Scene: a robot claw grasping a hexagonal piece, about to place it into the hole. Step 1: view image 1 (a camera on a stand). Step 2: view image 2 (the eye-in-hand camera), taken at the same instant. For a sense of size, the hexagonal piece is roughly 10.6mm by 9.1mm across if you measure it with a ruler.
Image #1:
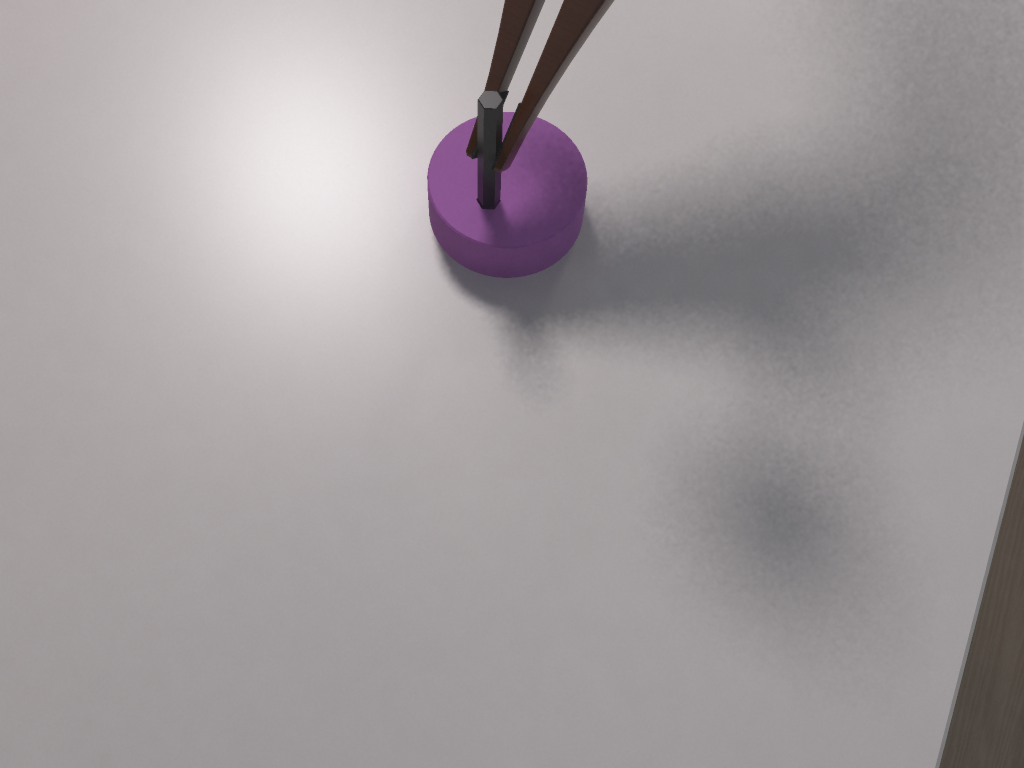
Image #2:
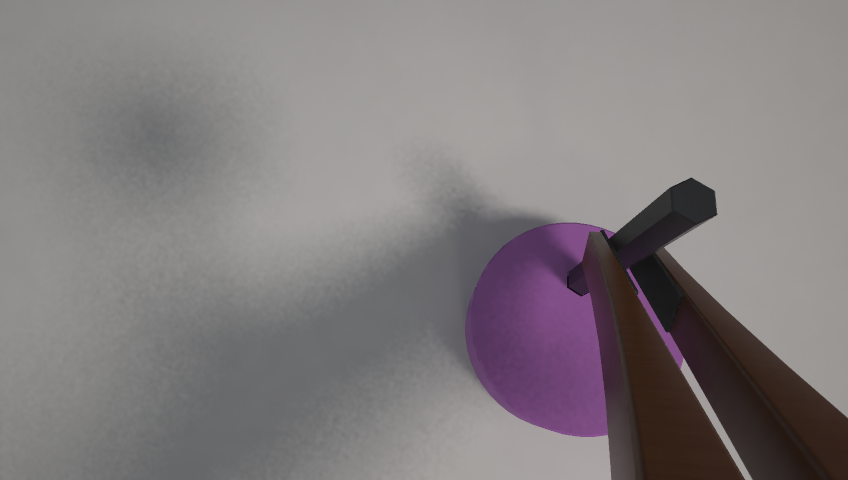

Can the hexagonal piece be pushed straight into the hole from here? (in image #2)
Yes. It's lined up and straight, so slide it straight in.
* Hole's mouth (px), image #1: (488, 200)
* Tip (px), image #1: (488, 198)
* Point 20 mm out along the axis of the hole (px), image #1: (488, 176)
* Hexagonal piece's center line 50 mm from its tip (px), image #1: (489, 135)
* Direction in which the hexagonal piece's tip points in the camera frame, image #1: [-0.02, 0.41, 0.91]
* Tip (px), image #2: (581, 280)
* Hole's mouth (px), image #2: (580, 280)
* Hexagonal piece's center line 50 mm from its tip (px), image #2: (640, 238)
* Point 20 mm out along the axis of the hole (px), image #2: (599, 267)
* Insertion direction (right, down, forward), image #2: [0.01, 0.30, 0.96]
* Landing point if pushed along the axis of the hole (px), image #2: (580, 281)
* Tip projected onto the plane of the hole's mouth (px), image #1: (488, 199)
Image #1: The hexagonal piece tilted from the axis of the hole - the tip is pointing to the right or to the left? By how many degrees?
0°
